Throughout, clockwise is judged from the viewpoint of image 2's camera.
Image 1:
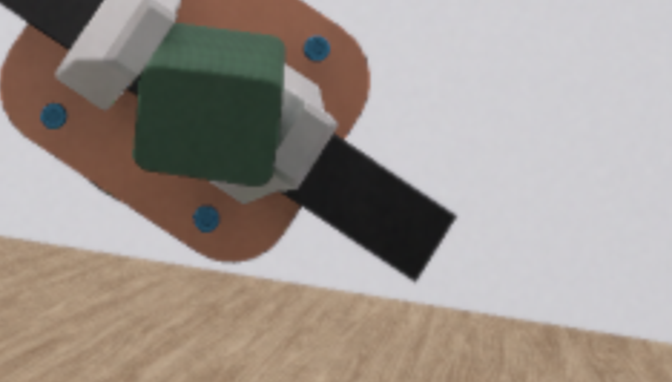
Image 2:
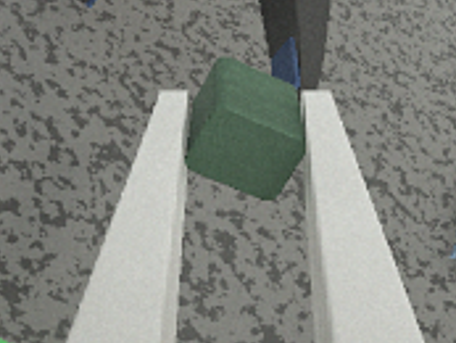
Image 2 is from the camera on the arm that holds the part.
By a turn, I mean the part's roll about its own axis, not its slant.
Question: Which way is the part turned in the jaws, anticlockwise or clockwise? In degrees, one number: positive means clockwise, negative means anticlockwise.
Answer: 27

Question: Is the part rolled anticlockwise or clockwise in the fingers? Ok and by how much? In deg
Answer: 27° clockwise
